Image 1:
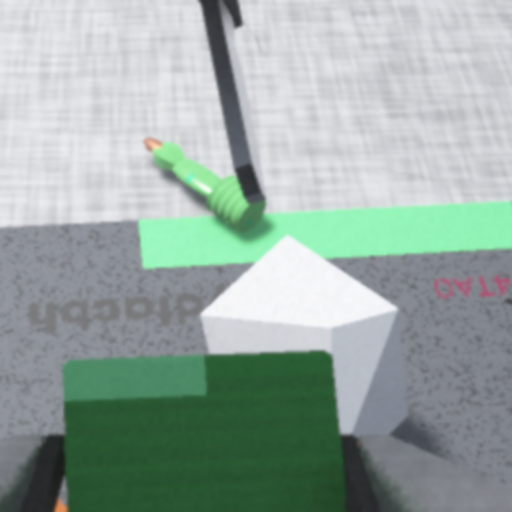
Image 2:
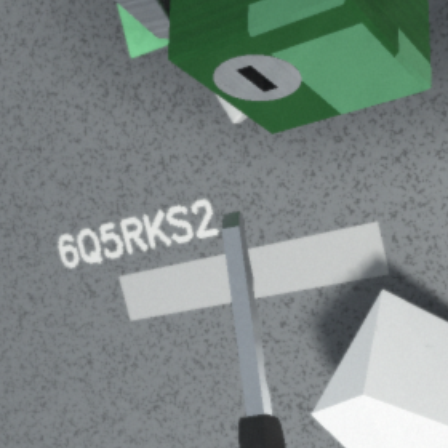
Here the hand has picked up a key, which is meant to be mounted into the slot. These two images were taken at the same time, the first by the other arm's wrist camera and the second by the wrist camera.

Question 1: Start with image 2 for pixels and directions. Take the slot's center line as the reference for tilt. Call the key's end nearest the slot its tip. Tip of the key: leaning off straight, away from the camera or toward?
Toward

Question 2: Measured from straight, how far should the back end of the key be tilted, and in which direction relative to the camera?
3.7°, toward the camera

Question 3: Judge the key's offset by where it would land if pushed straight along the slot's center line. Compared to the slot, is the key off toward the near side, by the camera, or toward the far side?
Toward the far side, 1.4 mm.

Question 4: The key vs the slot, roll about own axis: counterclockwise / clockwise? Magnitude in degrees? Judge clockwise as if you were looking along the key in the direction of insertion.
clockwise, 24.0°

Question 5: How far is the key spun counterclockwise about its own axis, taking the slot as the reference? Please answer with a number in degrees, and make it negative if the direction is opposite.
-24.0
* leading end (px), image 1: (255, 198)
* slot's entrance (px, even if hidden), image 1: (240, 369)
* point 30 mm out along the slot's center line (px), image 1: (223, 139)
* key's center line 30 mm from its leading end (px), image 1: (215, 5)
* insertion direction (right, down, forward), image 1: [0.06, 0.96, -0.27]
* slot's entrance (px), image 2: (257, 78)
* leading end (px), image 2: (232, 214)
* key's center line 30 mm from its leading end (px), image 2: (260, 418)
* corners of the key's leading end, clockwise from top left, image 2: (223, 214), (239, 211), (242, 215), (226, 218)
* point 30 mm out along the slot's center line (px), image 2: (253, 267)
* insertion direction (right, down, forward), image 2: [0.01, -0.97, 0.25]
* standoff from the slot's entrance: 21.5 mm
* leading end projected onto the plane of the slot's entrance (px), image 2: (236, 82)
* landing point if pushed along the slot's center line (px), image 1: (269, 367)
